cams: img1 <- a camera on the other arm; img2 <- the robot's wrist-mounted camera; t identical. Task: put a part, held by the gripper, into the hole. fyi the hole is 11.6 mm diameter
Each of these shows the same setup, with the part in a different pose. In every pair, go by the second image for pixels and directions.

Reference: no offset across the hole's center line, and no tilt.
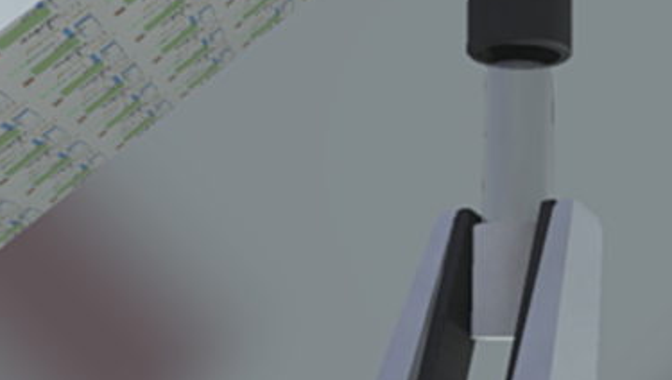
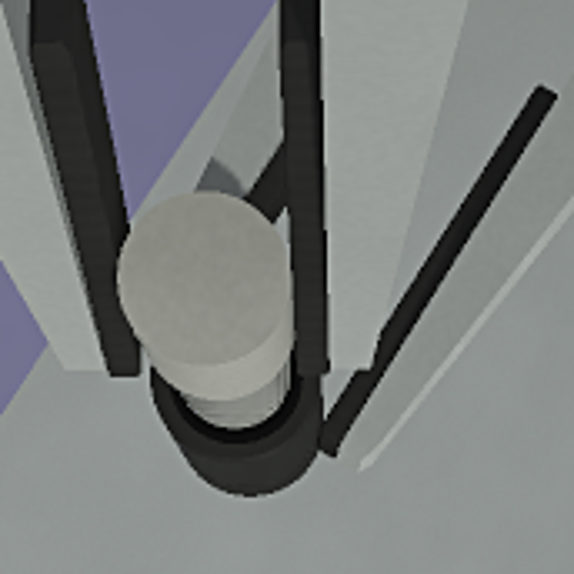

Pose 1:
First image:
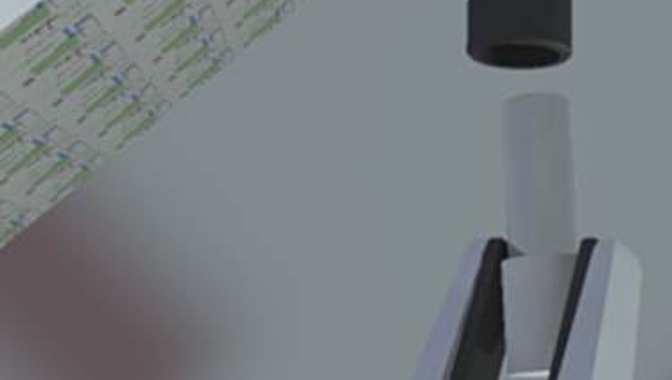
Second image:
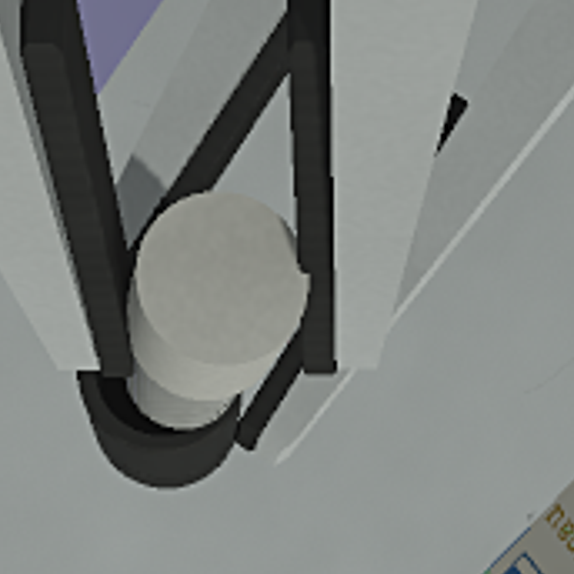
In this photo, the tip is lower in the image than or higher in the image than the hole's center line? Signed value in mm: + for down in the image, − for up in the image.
1
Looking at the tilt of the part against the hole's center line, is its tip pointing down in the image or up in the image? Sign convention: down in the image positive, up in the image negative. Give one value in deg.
0
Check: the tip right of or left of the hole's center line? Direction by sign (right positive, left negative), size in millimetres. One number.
2
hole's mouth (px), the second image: (161, 370)
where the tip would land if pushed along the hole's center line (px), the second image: (182, 386)
